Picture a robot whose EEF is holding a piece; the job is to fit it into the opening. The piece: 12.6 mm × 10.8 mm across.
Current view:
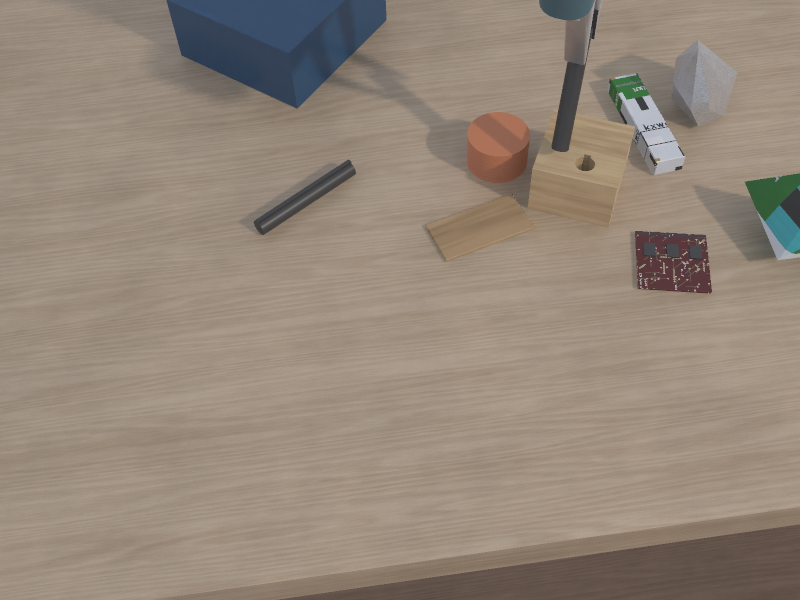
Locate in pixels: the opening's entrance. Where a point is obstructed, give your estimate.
(584, 163)
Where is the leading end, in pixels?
(560, 148)
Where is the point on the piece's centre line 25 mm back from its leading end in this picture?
(567, 110)
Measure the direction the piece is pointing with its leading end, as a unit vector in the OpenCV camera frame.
[-0.08, 0.82, 0.56]
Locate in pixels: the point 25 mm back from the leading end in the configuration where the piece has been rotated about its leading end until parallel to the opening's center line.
(564, 118)
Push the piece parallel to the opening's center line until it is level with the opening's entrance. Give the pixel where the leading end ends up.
(558, 156)
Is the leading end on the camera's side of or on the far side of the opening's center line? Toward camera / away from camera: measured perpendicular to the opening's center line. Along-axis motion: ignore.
far side
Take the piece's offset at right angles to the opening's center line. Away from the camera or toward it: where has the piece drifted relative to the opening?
Away from it
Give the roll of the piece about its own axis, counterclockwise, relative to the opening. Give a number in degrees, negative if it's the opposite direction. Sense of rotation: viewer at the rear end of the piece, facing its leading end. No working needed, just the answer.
-2
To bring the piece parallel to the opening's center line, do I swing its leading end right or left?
right
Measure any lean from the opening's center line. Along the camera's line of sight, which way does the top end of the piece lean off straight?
Away from the camera
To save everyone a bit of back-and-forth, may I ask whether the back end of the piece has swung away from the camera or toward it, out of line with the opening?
Away
